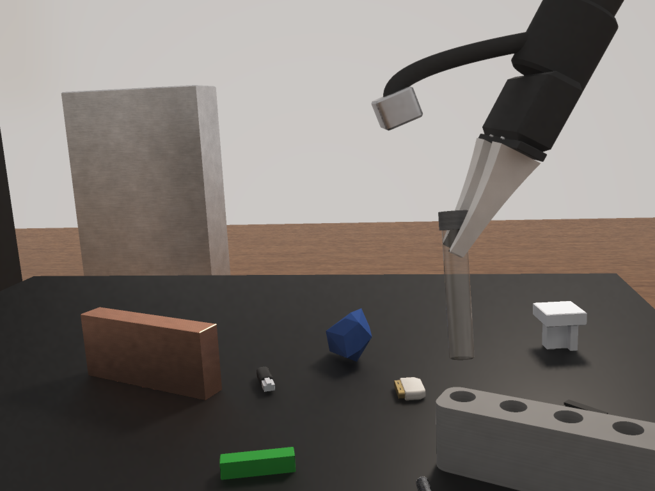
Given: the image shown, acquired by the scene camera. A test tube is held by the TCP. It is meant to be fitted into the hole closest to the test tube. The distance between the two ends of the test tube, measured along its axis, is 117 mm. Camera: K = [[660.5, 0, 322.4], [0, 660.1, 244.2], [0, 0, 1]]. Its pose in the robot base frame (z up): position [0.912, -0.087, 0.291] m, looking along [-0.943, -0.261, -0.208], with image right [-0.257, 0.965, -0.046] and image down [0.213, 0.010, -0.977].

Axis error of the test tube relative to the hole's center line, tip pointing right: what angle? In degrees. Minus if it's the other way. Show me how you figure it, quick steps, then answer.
Tip at (461, 358)
50 mm back along its center line: (458, 295)
If it were straight, that would be at (461, 297)
The difference has a component of 3.6 px left
At about 1.29 px/mm, that's 3.6 / 1.29 = 2.8 mm
Its top leans asin(2.8 / 50) = 3° that way, so its tip points right
Final answer: 3
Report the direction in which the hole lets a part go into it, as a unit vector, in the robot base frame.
[0.00, 0.00, -1.00]
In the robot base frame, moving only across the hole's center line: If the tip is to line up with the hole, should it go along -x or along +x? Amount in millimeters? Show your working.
Move right ≈ 0.6 mm, along [-0.06, 1.00, 0.00]
Move farther from the camera ≈ 0.7 mm, along [-1.00, -0.06, 0.00]
x: 0.6 × -0.06 + 0.7 × -1.0 = -0.7 mm
Final answer: 0.7 mm -x
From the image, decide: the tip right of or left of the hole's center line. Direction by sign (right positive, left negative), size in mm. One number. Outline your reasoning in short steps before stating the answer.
Tip at (461, 358), hole at (462, 396)
Gap along the axis ≈ 33.1 mm
Pushed straight in, it lands at (461, 396)
Its miss has a component of 0.8 px left
Scale that way ≈ 1.27 px/mm
Offset = 0.8 / 1.27 = 0.6 mm
Final answer: -0.6
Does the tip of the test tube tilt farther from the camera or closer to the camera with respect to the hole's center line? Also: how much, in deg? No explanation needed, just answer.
12 degrees closer
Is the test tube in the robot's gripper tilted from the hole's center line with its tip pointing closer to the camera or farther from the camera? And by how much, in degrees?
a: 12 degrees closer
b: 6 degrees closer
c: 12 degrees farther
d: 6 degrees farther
a
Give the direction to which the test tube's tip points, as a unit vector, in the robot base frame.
[0.21, 0.07, -0.98]
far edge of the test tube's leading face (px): (461, 356)
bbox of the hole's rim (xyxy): [449, 390, 475, 402]
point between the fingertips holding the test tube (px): (451, 250)
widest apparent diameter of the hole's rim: 26 px
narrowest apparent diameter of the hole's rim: 11 px
